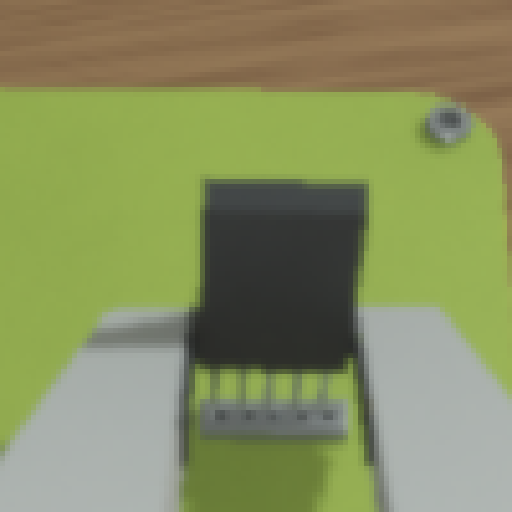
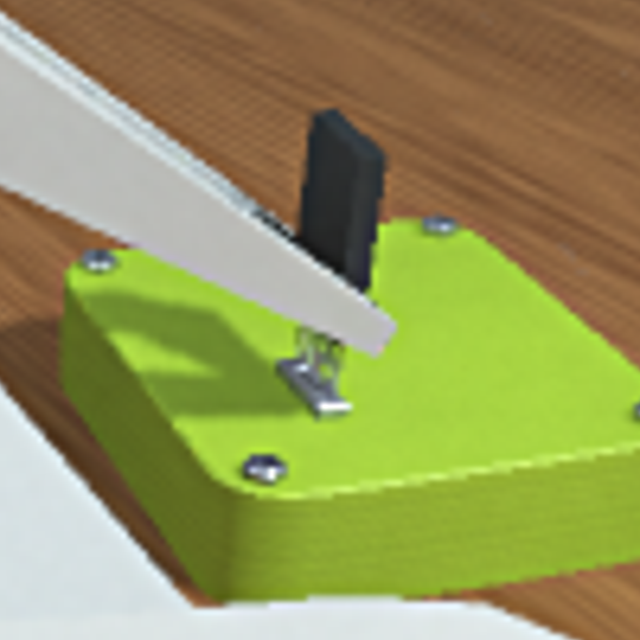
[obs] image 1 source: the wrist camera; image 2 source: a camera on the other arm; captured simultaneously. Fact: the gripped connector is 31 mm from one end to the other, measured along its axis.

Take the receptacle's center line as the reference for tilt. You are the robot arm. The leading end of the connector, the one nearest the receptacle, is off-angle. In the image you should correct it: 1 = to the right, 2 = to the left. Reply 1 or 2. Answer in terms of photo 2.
1

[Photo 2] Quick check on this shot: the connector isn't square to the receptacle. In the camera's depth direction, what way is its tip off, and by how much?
Away from the camera, 1.9°

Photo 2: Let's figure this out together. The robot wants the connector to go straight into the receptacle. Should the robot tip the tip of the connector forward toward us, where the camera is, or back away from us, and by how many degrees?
Forward toward us, 1.9 degrees.

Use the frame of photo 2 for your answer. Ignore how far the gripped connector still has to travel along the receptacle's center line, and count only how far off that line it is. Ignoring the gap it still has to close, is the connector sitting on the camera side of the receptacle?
No

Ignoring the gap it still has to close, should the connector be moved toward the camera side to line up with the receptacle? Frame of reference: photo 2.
Yes

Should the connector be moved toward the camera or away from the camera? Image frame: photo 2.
toward the camera
